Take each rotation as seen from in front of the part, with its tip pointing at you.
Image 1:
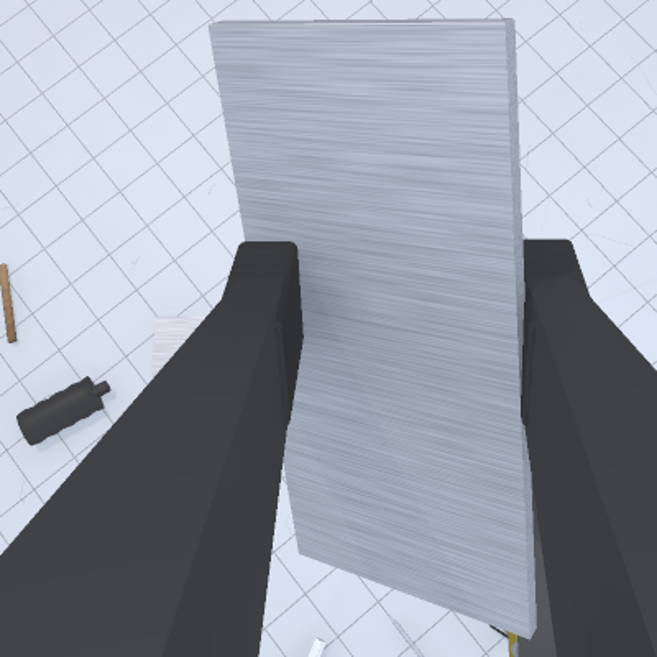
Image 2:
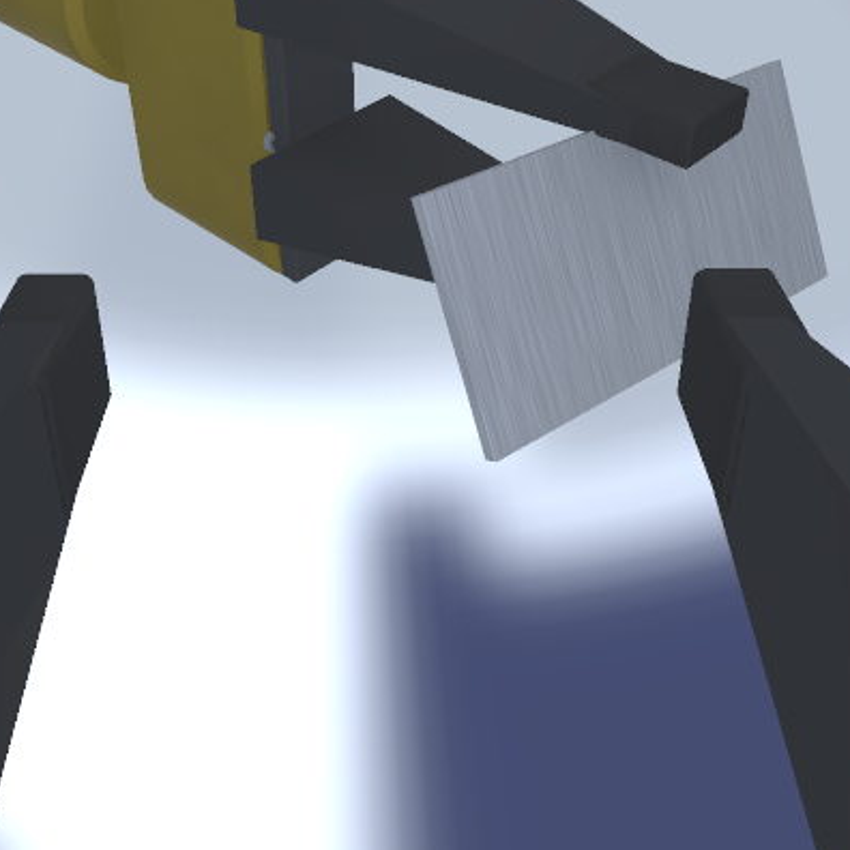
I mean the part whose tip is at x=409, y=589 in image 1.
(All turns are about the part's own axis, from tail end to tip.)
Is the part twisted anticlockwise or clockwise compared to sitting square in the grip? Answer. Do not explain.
anticlockwise
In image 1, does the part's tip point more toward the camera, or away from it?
away
